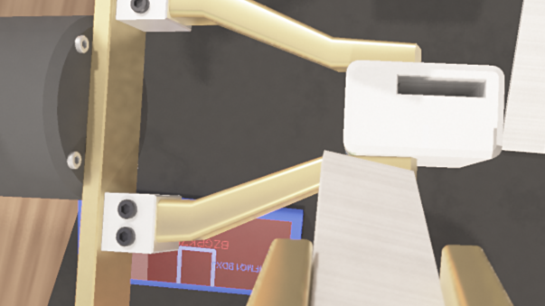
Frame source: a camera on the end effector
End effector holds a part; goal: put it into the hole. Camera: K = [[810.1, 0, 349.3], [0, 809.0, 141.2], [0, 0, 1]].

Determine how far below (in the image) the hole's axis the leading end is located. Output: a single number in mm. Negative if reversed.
22.0
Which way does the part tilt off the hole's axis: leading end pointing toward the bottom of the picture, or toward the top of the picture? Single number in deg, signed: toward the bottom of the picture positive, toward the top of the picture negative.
-21
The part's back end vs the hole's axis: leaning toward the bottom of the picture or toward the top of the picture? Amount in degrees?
down, 21°
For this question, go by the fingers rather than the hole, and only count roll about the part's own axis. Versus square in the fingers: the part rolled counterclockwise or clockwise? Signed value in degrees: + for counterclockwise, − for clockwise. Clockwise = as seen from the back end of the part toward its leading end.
-11
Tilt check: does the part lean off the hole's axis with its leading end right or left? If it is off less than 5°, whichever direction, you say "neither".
neither
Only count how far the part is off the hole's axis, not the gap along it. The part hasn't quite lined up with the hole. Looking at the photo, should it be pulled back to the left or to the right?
It should be pulled back to the right.
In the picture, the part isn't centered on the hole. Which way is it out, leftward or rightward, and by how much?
Leftward, 20.2 mm
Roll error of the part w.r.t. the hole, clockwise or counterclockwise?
clockwise
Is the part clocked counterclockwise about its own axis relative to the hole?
no
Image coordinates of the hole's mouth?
(442, 86)
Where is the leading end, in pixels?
(367, 166)
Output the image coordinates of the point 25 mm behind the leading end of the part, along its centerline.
(370, 206)
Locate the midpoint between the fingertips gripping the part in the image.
(376, 271)
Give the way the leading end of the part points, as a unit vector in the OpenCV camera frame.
[0.00, -0.30, 0.95]
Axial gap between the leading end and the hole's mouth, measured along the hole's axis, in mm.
Unclear when looking along the axis: about 14 to 37 mm. A look from the side would settle it.
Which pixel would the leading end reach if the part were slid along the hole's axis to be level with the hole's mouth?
(366, 169)
